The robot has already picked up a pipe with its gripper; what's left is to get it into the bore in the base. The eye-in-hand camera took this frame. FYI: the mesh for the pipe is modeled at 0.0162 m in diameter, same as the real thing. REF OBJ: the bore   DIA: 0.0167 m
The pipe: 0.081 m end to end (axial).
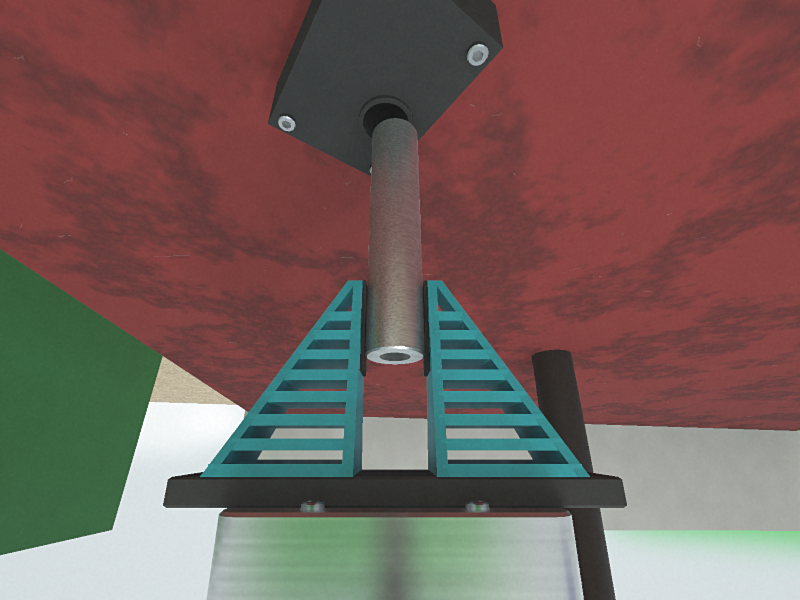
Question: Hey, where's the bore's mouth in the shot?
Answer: [385, 123]
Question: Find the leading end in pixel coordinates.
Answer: [395, 137]
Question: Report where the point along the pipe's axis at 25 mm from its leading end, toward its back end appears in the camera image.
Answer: [395, 193]
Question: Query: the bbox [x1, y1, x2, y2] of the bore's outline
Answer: [363, 102, 408, 142]
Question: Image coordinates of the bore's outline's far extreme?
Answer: [385, 142]
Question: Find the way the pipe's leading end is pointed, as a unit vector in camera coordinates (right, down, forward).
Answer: [0.00, -0.92, 0.40]
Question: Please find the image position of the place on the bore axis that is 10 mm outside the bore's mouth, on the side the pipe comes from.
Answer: [385, 143]
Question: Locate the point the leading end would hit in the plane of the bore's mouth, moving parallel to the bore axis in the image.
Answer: [395, 125]
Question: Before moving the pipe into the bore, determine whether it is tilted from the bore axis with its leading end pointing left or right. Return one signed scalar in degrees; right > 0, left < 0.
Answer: -0.9
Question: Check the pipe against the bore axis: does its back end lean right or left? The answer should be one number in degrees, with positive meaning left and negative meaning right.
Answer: -0.9
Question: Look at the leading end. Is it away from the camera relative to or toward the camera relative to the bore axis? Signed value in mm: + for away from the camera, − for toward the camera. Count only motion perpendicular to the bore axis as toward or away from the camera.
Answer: 0.4
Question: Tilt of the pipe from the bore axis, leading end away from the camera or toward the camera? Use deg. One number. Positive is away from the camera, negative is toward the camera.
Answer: -1.2
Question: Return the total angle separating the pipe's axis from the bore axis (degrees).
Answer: 1.5
